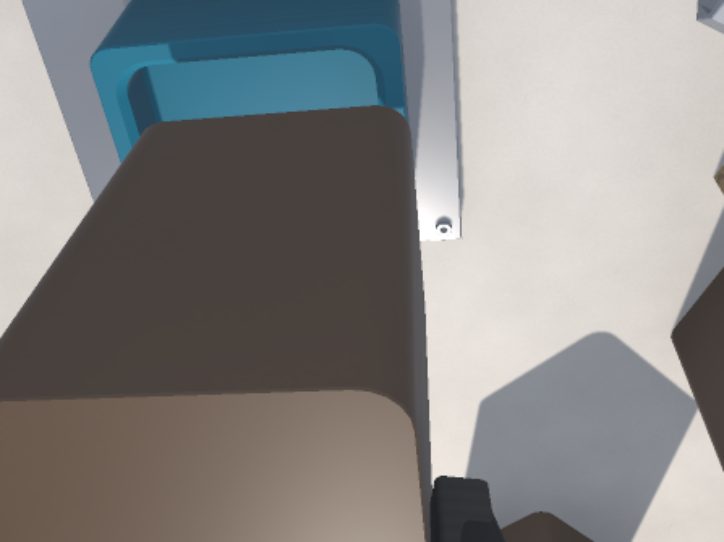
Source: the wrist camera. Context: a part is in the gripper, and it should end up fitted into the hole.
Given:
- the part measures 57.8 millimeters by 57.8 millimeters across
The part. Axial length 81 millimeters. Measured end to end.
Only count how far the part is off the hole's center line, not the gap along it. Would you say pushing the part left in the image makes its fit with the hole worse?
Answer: No

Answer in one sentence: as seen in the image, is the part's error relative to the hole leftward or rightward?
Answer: Its error is rightward.

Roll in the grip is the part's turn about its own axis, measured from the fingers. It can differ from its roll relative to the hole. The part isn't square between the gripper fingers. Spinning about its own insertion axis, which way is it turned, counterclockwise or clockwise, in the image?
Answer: counterclockwise

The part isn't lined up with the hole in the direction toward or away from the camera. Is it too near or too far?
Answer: Too near

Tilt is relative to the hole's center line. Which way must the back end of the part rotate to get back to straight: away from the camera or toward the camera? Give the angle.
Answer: Away from the camera, 6°

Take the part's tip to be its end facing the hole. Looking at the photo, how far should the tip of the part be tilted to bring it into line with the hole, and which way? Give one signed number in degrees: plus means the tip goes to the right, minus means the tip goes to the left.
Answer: -2°
